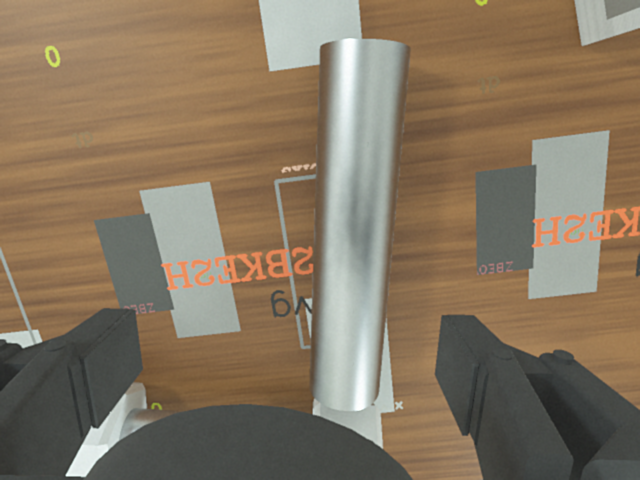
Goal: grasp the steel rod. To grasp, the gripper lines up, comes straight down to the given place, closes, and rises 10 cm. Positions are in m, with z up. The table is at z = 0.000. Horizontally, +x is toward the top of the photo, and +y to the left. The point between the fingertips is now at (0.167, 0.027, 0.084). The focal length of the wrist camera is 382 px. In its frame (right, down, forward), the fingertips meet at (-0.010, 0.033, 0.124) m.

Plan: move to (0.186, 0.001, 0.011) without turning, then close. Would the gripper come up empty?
No.

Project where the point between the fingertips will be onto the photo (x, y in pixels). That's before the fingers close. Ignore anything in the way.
(352, 227)

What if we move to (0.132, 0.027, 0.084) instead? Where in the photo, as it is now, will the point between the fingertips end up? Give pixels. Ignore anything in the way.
(290, 430)

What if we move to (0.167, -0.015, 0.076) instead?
(410, 330)

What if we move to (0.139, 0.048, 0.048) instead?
(250, 353)

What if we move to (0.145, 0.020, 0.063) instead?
(312, 361)
